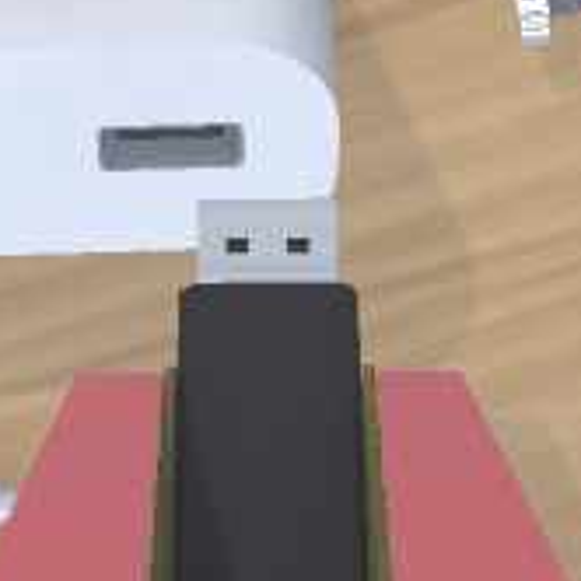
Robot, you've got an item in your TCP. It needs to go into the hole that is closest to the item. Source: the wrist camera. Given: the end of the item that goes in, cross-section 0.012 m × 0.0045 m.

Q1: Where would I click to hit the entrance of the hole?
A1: [171, 146]
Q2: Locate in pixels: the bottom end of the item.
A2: [267, 214]
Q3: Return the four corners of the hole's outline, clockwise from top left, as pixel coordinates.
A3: [100, 129], [239, 125], [240, 163], [103, 168]
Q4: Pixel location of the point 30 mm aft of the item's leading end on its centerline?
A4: [270, 489]
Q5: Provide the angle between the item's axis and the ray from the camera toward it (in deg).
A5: 47 degrees
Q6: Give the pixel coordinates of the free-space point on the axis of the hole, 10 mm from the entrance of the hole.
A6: [173, 228]
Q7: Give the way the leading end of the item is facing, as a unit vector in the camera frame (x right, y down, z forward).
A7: [-0.01, -0.78, 0.63]
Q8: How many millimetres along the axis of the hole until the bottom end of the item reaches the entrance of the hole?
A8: 12.7 mm
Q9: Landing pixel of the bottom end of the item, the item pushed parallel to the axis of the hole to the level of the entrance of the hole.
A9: [261, 110]
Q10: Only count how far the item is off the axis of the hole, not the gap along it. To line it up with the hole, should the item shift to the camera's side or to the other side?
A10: the other side
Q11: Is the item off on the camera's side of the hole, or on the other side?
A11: the camera's side
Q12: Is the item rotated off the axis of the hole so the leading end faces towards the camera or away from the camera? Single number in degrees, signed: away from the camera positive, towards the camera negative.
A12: 1
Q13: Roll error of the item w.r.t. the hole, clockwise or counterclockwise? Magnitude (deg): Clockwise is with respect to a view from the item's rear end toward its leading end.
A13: 0 degrees
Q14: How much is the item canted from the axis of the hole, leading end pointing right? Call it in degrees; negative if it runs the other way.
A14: 2
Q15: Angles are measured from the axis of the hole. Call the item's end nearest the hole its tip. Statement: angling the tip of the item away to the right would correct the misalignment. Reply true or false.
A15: false
